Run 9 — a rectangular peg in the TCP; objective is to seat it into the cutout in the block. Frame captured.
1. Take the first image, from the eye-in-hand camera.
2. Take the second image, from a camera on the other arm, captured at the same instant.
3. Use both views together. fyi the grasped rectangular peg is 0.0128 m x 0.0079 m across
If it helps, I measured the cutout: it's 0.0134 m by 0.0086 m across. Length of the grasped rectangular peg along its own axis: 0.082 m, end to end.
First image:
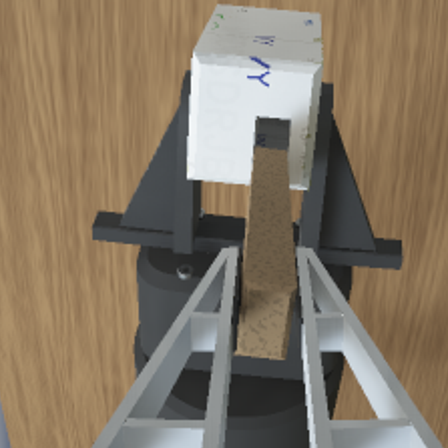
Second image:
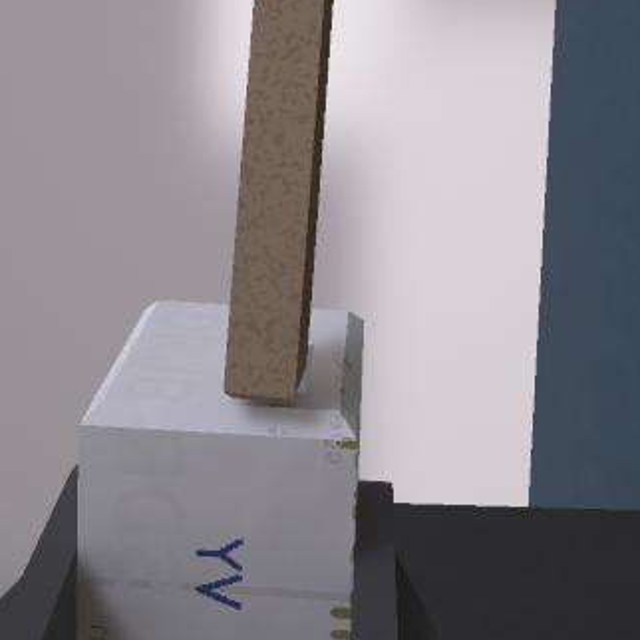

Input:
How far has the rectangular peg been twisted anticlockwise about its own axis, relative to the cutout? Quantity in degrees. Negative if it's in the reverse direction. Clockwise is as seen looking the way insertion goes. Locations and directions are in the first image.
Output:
-2.3

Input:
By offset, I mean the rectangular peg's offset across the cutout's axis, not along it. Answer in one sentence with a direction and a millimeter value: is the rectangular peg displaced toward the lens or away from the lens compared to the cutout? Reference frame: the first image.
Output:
It is displaced 7.4 mm away from the lens.

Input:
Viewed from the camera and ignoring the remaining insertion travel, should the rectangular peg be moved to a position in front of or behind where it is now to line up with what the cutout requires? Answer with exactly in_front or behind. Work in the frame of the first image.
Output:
in_front

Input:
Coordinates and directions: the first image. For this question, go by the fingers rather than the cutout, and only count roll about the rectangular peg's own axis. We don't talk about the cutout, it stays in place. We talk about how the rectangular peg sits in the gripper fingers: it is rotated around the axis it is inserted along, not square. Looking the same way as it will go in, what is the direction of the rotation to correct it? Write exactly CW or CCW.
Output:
CCW

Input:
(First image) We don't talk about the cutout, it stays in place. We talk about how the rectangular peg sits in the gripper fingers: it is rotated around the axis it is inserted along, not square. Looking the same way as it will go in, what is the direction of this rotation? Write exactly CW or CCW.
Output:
CW

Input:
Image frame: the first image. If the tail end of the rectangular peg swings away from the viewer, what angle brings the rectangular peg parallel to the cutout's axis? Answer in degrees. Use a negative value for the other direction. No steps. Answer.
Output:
+8.3

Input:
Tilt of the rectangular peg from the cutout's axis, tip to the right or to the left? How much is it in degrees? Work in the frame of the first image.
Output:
1.7° left

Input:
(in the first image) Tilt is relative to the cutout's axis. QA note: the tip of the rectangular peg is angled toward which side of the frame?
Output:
Left
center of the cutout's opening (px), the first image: (271, 143)
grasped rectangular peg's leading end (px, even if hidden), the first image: (267, 172)
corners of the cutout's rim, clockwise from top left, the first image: (255, 116), (291, 119), (286, 170), (251, 166)
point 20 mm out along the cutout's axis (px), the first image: (267, 177)
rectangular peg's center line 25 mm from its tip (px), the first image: (267, 204)
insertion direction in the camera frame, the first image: [0.05, -0.36, 0.93]
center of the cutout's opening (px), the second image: (275, 365)
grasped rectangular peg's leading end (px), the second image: (266, 385)
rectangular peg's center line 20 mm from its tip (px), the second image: (279, 211)
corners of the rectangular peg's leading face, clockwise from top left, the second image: (247, 368), (298, 374), (286, 403), (231, 398)
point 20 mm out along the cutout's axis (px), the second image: (279, 206)
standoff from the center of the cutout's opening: 1.0 mm
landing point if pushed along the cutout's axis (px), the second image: (266, 393)
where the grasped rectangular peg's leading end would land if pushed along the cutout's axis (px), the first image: (267, 170)

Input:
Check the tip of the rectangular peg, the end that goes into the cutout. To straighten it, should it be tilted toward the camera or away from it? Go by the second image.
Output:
Away from it

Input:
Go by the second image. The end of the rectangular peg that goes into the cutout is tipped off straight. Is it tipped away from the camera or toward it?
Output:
toward
